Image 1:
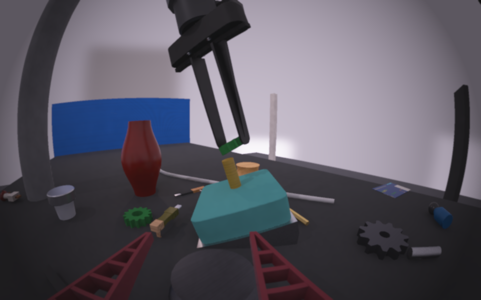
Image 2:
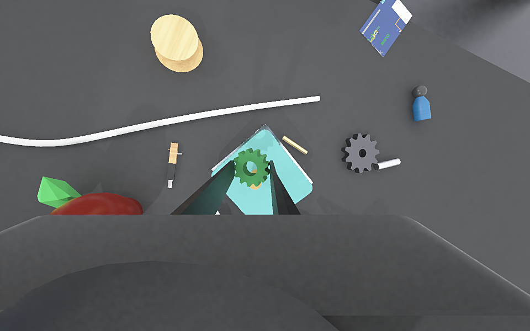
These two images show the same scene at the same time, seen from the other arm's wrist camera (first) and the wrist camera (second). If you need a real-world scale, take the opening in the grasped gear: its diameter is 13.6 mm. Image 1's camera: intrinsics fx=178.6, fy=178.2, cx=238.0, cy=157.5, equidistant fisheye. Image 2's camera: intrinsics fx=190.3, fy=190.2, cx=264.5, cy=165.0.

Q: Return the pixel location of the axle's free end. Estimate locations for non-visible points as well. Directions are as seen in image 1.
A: (227, 159)

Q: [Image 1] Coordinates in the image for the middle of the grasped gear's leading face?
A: (235, 148)

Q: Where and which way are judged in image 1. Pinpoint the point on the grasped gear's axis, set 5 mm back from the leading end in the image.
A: (233, 144)

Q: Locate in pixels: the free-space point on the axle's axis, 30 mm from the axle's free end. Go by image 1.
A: (219, 131)

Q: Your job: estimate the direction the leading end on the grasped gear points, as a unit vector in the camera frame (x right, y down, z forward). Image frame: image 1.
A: [0.49, 0.87, 0.03]

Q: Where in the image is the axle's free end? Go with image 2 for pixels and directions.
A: (254, 183)

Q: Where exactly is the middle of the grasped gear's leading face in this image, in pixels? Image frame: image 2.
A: (253, 166)

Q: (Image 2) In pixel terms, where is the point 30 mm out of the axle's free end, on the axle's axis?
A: (252, 195)

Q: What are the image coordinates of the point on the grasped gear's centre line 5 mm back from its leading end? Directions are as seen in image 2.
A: (251, 167)

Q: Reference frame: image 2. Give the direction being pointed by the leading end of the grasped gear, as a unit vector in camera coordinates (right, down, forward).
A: [0.28, -0.24, 0.93]

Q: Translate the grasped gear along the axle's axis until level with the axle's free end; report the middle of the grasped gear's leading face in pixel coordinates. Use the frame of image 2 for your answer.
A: (253, 164)

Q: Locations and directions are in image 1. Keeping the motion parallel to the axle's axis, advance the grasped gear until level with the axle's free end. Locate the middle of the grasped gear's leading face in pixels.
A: (237, 153)

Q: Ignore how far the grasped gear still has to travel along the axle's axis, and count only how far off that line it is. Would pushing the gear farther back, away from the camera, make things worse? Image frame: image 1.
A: Yes

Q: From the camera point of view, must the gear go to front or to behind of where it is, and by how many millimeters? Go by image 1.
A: To front, 14.8 mm

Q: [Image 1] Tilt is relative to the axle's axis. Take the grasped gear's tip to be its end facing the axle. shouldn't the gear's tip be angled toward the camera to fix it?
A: no

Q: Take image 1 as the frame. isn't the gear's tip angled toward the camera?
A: yes

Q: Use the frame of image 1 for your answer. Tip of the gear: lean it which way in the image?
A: Left

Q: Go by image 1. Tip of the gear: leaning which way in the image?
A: Right

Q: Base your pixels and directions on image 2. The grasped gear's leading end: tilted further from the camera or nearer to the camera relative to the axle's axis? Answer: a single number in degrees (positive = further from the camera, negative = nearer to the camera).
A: -4

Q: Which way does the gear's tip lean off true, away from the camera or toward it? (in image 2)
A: Toward

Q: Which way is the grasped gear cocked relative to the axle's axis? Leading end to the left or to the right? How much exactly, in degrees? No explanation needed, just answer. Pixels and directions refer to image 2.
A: Right, 16°
